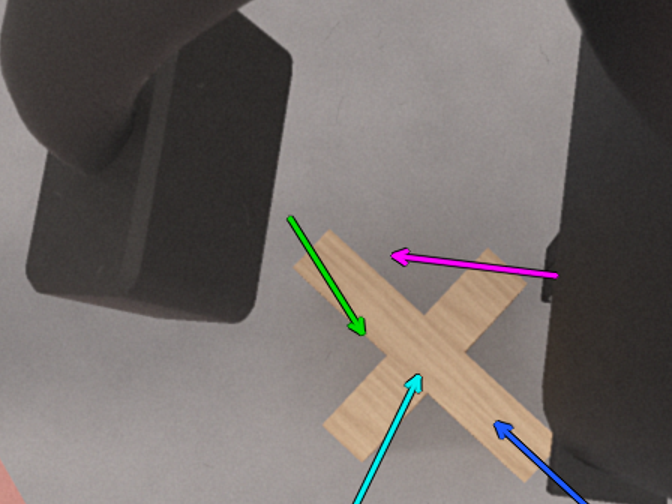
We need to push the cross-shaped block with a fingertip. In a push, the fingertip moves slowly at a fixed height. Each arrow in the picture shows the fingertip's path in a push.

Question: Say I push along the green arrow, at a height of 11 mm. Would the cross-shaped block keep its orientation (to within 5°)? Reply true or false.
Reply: false
